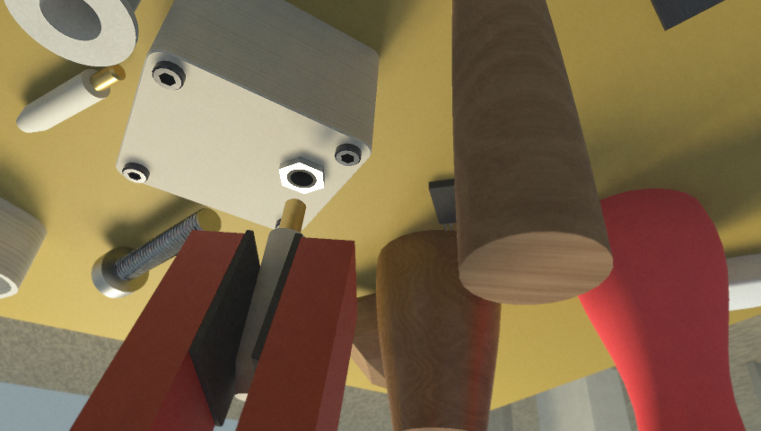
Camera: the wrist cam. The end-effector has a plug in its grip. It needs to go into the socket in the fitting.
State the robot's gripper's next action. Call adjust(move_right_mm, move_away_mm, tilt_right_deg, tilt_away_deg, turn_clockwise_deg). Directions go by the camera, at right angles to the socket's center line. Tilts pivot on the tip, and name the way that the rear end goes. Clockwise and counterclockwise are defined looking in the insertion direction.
adjust(0.3, 0.0, 2, 0, 0)

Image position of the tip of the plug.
x=296, y=203

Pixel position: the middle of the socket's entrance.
x=301, y=178

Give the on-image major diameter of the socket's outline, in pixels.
23 px

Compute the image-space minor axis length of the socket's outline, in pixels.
14 px

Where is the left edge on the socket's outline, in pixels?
x=290, y=176

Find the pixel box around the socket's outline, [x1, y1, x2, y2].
[290, 171, 313, 186]

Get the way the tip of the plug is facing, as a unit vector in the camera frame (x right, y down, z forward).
[0.09, -0.81, 0.58]

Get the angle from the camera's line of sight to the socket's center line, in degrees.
52°

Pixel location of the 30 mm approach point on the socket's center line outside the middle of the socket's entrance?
x=283, y=278

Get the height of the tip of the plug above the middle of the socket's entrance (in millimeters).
8.2 mm

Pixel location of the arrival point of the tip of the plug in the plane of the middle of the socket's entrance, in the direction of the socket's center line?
x=300, y=178

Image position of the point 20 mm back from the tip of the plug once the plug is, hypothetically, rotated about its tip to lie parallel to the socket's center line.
x=283, y=271
